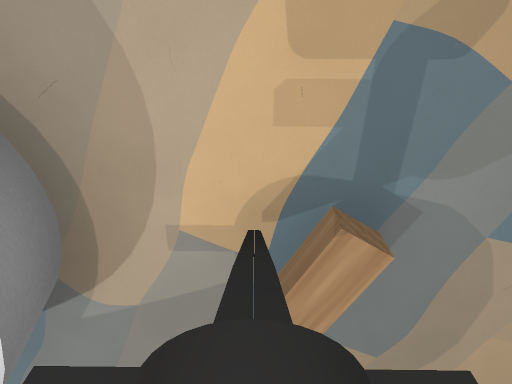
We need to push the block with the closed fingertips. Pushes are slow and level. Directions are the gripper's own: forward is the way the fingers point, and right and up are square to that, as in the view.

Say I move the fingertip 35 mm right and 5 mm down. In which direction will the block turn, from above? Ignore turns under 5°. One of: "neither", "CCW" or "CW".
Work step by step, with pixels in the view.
The push goes from [254, 233] to [329, 244].
In the view, it goes mostly right.
The center of mass is at [325, 273]. Projected to the push's height, it's at [324, 269].
The push's line passes above the center of mass.
Pushing right, above the center of mass, turns it clockwise.
Answer: CW

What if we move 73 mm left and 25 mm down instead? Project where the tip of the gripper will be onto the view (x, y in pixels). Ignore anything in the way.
[105, 276]

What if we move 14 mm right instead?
[284, 234]

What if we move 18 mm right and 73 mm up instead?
[304, 64]
